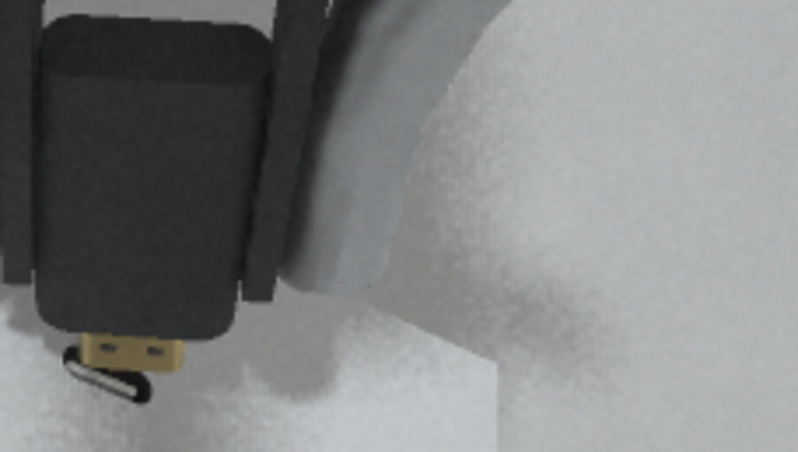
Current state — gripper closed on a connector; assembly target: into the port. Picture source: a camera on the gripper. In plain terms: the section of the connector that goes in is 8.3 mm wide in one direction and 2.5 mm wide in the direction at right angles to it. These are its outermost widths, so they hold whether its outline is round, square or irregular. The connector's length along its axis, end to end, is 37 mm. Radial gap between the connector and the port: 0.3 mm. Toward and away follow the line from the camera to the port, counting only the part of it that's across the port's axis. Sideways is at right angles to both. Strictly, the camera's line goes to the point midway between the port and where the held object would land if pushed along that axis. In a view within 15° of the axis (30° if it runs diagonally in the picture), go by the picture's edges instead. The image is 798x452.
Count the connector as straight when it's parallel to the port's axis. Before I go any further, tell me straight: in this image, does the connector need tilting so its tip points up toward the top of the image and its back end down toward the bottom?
Yes
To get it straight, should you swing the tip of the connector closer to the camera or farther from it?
closer
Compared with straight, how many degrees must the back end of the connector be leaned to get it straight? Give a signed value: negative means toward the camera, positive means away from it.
+23°
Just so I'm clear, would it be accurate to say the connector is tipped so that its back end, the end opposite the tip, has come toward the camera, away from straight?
Yes
